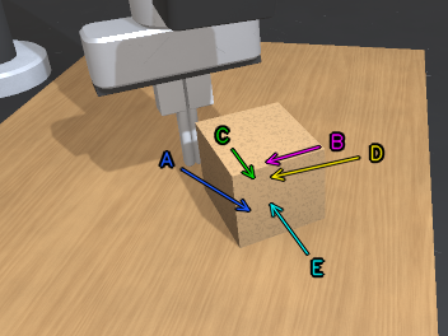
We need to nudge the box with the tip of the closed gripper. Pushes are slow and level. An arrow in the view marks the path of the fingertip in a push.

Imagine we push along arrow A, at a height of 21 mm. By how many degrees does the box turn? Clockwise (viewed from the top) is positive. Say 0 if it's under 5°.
-13
